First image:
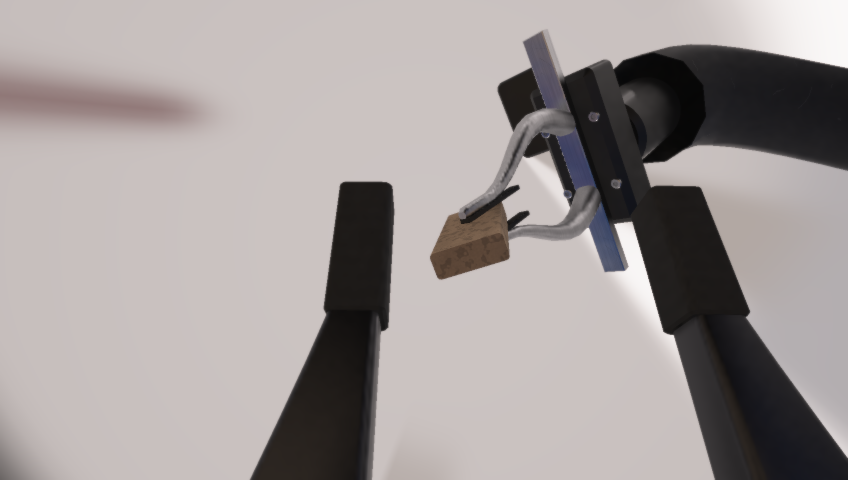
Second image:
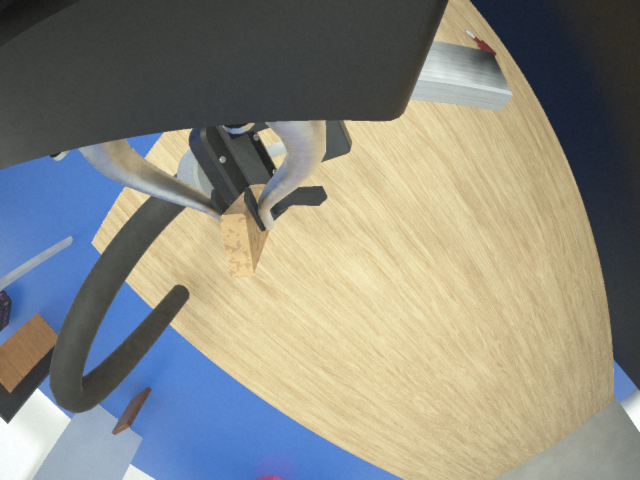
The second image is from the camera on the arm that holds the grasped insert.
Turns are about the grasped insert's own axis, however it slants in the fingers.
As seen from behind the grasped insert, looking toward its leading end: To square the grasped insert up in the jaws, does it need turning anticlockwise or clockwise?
clockwise
